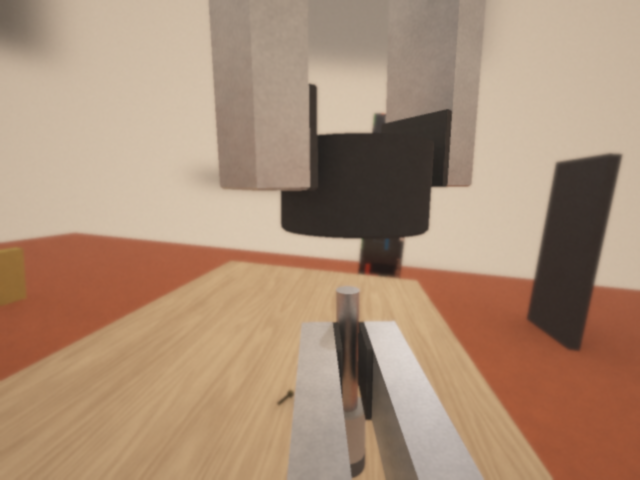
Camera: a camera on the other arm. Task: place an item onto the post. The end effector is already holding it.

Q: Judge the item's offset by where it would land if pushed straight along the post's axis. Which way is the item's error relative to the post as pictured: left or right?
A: Right
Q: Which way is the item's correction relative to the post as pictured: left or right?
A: Left
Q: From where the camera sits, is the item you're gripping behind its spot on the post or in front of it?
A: In front
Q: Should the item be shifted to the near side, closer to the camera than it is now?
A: No
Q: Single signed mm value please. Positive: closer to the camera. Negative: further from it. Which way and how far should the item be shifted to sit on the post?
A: -22.6
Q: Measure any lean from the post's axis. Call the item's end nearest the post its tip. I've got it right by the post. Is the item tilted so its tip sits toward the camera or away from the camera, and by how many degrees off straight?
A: Tip toward the camera, 1.9°
